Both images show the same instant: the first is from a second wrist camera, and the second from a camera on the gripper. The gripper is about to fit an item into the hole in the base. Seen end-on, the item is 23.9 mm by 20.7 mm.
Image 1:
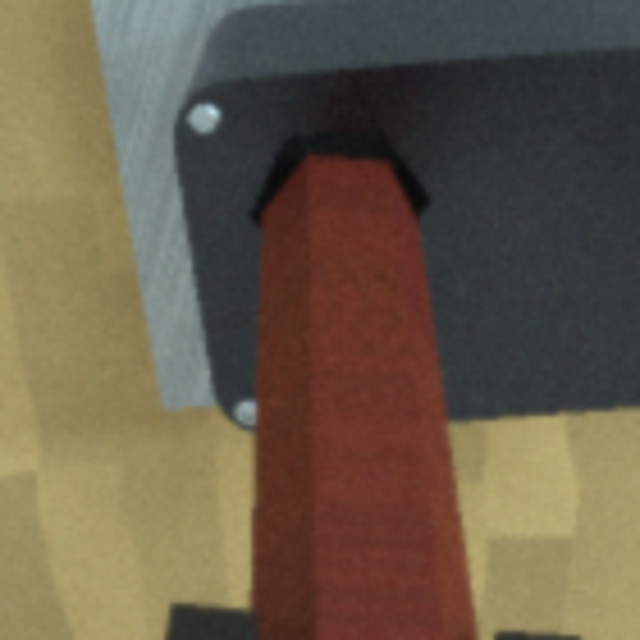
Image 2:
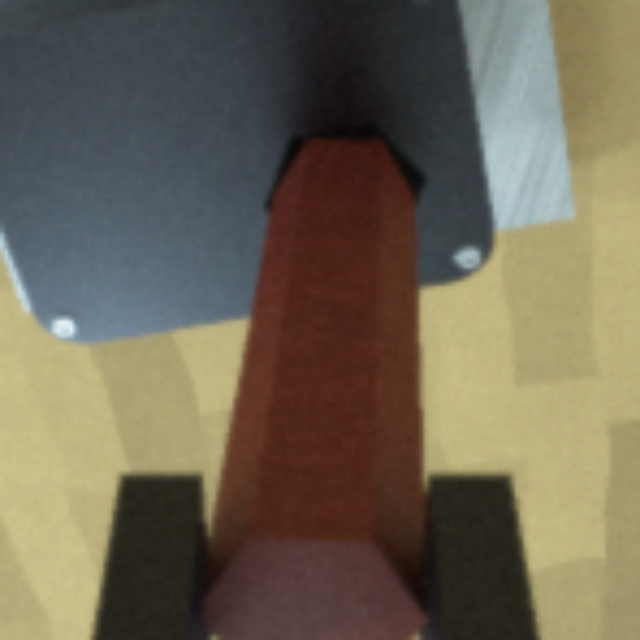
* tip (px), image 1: (340, 218)
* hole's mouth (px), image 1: (339, 207)
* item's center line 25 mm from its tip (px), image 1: (346, 308)
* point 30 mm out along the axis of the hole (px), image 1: (335, 294)
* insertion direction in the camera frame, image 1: [0.00, -0.49, 0.87]
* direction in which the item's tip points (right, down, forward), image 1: [-0.04, -0.58, 0.81]
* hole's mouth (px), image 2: (345, 193)
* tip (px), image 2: (344, 196)
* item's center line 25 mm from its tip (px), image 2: (339, 265)
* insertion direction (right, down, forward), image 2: [0.00, -0.53, 0.85]
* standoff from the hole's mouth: 3 mm
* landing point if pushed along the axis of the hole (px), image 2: (344, 189)
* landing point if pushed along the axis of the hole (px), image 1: (341, 212)
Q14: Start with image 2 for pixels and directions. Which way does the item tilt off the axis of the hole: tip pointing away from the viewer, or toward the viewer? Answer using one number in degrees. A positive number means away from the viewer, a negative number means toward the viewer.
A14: 6
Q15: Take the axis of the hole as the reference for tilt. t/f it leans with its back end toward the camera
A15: true
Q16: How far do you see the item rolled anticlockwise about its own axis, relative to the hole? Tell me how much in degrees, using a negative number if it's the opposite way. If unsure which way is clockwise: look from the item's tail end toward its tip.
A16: -12
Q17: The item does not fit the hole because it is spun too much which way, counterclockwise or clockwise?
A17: clockwise
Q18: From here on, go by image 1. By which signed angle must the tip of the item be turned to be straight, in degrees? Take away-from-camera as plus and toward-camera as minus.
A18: +6°
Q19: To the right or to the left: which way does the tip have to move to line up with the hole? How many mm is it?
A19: 0 mm
